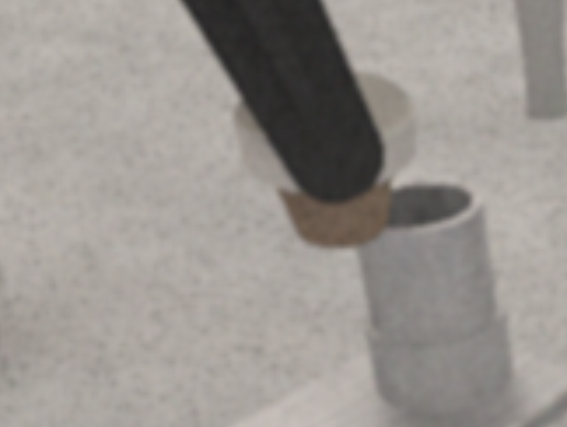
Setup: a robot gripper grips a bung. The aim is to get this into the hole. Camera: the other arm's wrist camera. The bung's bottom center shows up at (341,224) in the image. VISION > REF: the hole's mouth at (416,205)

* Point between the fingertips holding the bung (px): (340,163)
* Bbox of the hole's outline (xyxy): [358, 183, 472, 228]
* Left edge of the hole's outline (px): (358,213)
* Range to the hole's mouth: 26.1 cm
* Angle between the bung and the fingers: 21 degrees
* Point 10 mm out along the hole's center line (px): (408,162)
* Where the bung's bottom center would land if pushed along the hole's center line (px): (343,233)
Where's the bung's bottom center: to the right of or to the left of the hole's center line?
Left
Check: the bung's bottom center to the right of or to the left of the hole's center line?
Left
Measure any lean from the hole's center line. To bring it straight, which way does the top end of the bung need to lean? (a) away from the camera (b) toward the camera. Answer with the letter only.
a
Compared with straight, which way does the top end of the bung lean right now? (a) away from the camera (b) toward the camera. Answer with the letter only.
b
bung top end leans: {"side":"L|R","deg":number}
{"side":"R","deg":4}
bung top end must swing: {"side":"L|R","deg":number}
{"side":"L","deg":4}
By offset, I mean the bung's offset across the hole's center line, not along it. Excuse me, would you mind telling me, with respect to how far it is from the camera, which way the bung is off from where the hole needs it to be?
Too near the camera
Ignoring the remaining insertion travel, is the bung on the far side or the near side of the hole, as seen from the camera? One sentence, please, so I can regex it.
It is on the near side.
